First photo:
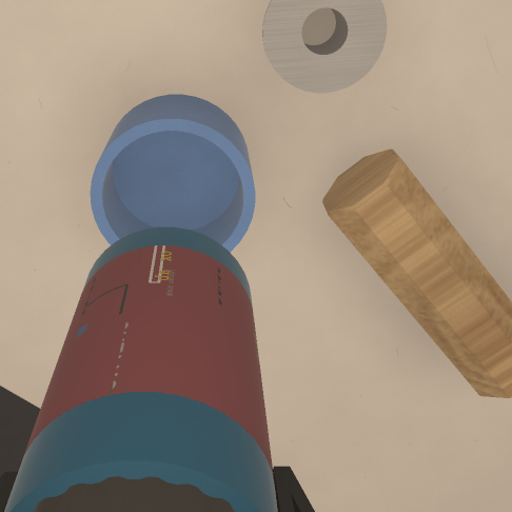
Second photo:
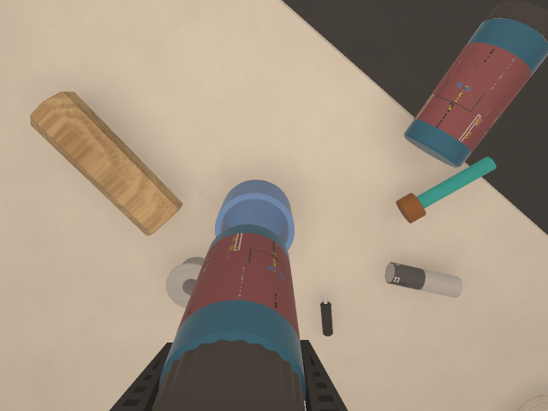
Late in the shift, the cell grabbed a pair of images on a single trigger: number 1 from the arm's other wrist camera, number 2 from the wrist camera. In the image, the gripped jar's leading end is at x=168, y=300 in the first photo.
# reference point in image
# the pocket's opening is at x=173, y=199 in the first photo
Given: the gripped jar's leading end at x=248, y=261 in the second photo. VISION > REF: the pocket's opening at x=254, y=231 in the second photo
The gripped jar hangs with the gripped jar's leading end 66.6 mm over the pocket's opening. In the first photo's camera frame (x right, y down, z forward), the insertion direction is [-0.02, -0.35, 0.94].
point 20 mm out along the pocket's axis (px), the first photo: x=170, y=218
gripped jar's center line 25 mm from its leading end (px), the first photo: x=163, y=346
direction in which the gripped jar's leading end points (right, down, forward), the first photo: [-0.02, -0.35, 0.94]
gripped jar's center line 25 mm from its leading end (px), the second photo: x=245, y=282
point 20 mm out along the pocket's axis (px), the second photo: x=253, y=241
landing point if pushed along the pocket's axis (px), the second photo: x=252, y=222
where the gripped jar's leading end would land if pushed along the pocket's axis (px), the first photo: x=177, y=217
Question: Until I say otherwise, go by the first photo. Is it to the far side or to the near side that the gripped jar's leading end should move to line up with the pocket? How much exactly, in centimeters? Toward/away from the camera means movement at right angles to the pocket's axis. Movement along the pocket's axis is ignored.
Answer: near side, 0.77 cm
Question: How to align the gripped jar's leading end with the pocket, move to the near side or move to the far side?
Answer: near side
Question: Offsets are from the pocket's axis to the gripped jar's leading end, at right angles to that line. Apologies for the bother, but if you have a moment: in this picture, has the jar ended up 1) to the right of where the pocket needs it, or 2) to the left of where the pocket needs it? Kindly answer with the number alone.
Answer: 1
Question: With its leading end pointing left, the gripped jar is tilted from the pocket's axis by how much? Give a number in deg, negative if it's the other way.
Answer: 0
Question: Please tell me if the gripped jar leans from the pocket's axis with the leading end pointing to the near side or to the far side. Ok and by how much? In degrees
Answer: 0°
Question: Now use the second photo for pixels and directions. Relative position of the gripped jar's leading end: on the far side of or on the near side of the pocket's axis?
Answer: near side
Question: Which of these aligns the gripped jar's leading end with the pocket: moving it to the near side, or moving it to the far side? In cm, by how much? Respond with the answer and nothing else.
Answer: far side, 0.78 cm
